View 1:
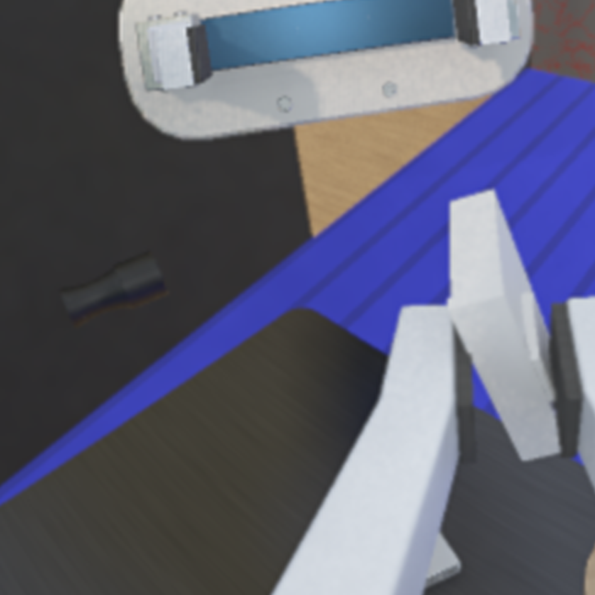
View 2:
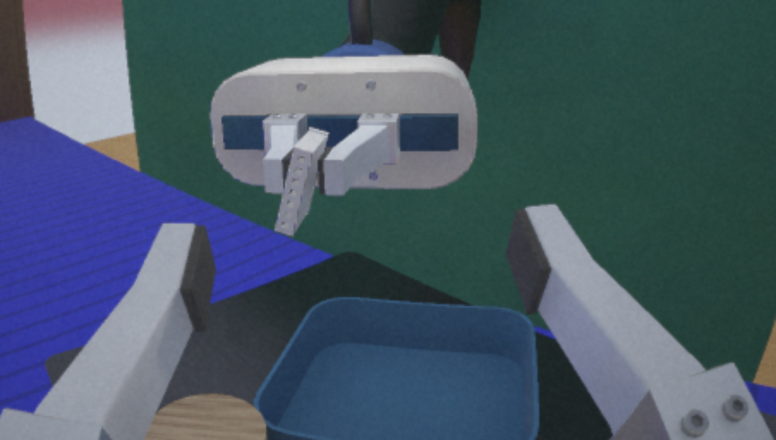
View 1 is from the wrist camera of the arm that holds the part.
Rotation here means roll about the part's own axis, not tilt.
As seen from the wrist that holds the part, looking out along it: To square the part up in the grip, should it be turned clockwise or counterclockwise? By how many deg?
17 degrees clockwise
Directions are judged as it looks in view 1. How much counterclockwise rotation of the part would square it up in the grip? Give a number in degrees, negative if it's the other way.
-17
